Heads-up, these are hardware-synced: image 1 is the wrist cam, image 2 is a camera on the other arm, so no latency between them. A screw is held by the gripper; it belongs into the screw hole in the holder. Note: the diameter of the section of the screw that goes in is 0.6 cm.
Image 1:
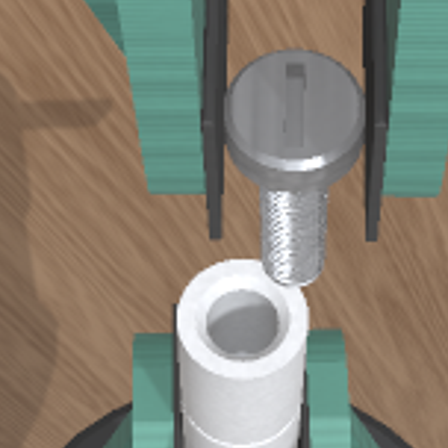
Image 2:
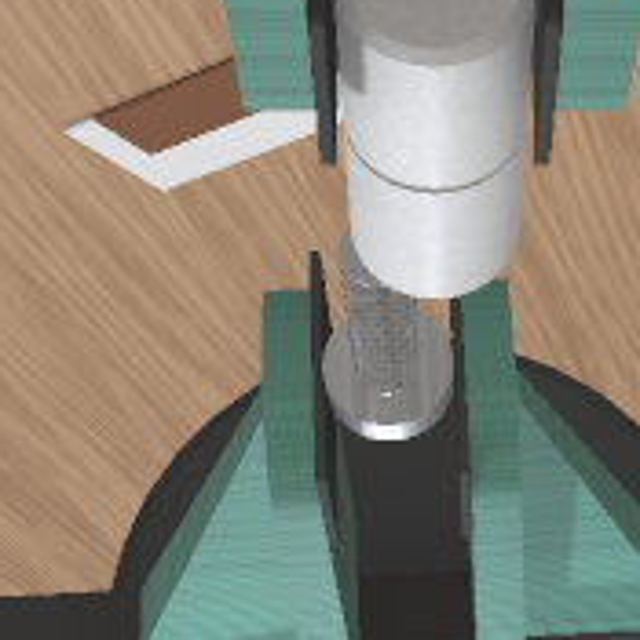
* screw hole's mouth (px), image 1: (242, 317)
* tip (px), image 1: (293, 260)
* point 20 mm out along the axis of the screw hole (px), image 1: (244, 220)
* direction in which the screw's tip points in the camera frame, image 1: [0.00, 0.47, 0.88]
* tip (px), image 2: (375, 251)
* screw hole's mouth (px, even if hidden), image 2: (435, 221)
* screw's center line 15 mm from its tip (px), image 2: (383, 326)
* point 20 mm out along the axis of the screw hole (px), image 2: (435, 328)
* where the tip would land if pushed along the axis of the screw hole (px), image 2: (372, 201)
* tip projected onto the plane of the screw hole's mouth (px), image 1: (290, 301)
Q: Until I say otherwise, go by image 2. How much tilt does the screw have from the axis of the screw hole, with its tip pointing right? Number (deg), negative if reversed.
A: -1
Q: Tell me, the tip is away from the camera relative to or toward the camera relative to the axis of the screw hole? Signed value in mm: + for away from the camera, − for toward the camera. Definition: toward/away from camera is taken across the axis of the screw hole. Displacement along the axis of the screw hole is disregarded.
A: 1.8
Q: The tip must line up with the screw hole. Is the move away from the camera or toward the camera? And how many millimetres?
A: 1.8 mm toward
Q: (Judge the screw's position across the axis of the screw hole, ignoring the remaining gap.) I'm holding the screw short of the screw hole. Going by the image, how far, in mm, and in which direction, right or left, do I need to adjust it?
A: 4.6 mm, right
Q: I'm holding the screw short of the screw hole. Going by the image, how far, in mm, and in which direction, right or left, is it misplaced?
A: 4.6 mm, left
